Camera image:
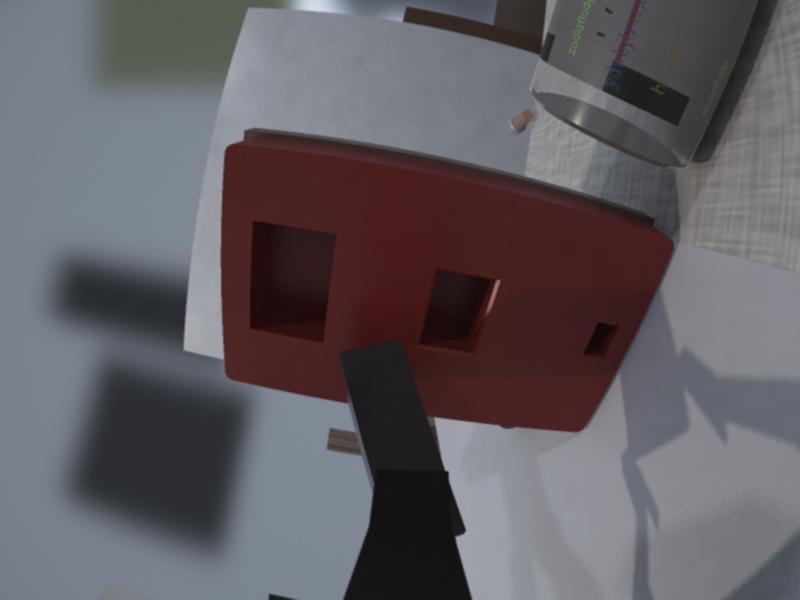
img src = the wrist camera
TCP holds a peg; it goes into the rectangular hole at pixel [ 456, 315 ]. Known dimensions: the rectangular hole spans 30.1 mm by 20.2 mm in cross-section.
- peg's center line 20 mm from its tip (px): (385, 418)
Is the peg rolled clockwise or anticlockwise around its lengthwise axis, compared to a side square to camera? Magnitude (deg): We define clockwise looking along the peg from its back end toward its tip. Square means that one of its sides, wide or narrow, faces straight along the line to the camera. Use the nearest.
7° clockwise
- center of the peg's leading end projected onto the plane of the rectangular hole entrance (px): (372, 350)
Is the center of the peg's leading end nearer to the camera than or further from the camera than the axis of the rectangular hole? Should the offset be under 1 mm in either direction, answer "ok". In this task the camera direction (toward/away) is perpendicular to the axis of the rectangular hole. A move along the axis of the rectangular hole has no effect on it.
further
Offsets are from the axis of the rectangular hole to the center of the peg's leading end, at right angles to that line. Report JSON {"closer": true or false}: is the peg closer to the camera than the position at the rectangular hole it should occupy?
{"closer": false}
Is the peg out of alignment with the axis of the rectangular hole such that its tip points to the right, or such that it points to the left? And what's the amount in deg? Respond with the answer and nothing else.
17° left
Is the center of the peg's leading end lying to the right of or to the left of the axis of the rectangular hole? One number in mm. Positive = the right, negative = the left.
-29.9
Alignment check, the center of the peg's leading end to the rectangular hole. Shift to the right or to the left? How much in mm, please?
29.9 mm right
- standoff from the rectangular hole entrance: 9.1 mm
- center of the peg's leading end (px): (369, 365)
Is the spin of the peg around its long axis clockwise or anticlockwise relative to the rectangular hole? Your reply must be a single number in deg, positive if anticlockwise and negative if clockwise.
11
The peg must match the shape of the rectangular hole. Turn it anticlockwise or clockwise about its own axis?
clockwise
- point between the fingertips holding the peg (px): (410, 514)
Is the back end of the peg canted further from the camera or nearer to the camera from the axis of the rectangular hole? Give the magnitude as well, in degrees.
28° further
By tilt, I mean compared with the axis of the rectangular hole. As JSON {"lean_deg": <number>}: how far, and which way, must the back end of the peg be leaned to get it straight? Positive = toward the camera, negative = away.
{"lean_deg": 28}
